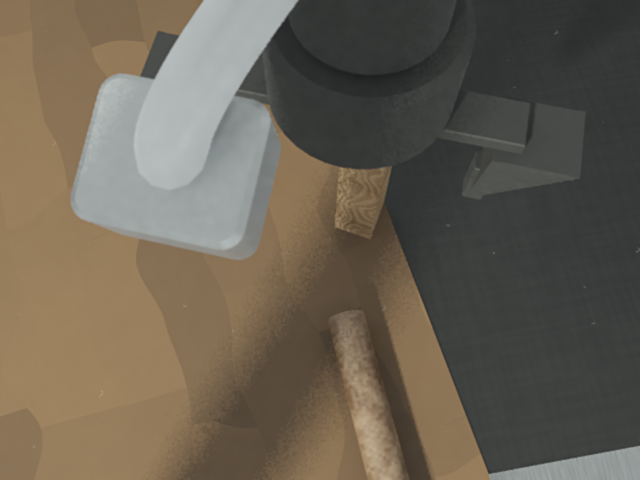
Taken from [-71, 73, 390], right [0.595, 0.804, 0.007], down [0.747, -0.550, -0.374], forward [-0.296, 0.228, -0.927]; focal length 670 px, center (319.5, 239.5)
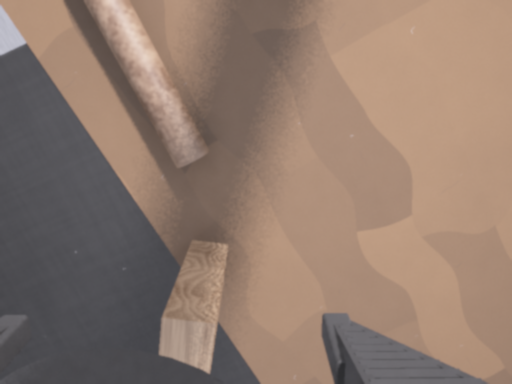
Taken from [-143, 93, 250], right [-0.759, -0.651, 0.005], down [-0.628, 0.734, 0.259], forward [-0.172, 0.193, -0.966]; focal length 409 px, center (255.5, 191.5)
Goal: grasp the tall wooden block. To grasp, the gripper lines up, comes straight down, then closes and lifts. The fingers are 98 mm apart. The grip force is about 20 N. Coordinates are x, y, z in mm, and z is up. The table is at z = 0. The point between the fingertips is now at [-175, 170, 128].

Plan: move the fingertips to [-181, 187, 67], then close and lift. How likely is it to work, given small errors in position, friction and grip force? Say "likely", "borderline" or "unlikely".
borderline
